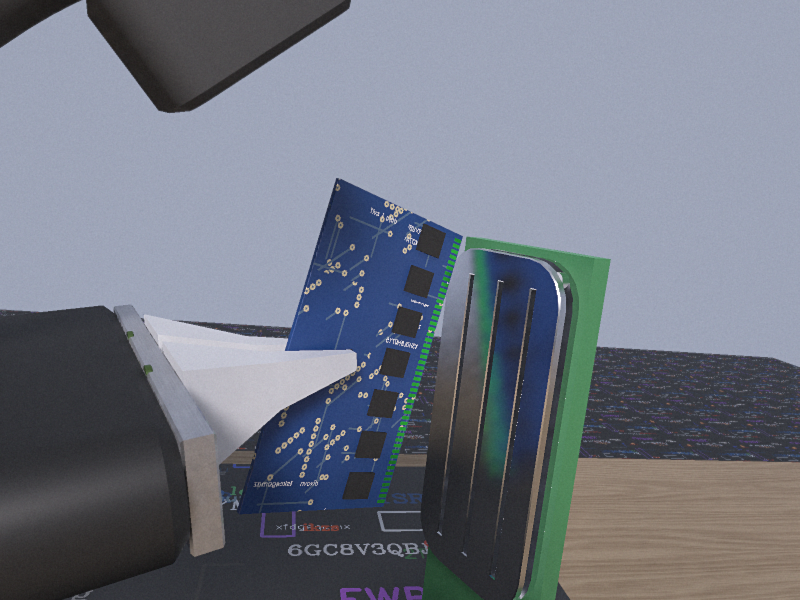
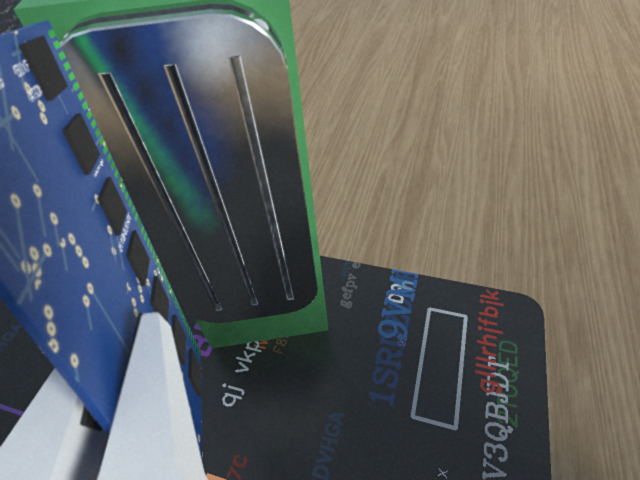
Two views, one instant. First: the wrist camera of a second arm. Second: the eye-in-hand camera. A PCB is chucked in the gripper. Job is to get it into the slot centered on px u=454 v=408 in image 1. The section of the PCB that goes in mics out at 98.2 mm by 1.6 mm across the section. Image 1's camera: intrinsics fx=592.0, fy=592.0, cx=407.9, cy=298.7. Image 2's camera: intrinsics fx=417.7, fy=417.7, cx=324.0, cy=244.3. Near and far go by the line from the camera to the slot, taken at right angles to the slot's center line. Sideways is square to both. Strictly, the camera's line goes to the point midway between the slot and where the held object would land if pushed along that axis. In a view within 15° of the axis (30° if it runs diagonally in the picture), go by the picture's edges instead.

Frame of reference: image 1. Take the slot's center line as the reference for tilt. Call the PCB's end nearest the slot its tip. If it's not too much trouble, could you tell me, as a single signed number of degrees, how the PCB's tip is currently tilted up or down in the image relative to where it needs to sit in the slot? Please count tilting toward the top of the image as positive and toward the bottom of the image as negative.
-10°
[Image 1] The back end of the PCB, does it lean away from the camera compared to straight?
No
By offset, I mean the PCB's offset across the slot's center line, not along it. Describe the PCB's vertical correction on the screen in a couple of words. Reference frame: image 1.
Move it down
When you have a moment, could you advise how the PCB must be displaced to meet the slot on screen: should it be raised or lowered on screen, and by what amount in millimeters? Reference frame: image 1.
Lowered, 14.8 mm
